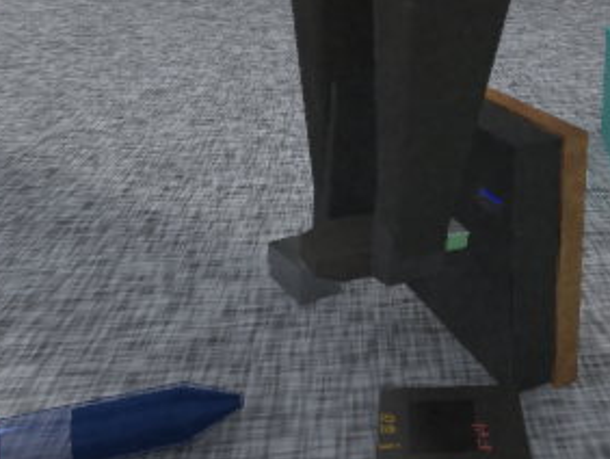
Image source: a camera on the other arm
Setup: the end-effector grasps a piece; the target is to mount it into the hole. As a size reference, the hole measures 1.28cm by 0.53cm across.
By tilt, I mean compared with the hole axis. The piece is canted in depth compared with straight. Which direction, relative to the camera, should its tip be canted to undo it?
Toward the camera

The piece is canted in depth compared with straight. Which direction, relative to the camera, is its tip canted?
Away from the camera

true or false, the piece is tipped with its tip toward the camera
false

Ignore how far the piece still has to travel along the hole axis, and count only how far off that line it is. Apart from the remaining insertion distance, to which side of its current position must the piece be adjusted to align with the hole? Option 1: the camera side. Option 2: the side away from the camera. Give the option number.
1

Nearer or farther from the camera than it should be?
farther

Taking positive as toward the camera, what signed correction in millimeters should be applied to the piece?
+2.4 mm

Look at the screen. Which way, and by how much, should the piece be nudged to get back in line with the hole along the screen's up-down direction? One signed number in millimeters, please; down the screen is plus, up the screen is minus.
-5.3 mm

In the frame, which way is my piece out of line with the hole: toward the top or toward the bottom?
bottom

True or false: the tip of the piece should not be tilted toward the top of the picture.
False

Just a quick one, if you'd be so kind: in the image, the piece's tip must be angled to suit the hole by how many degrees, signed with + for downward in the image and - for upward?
-2°
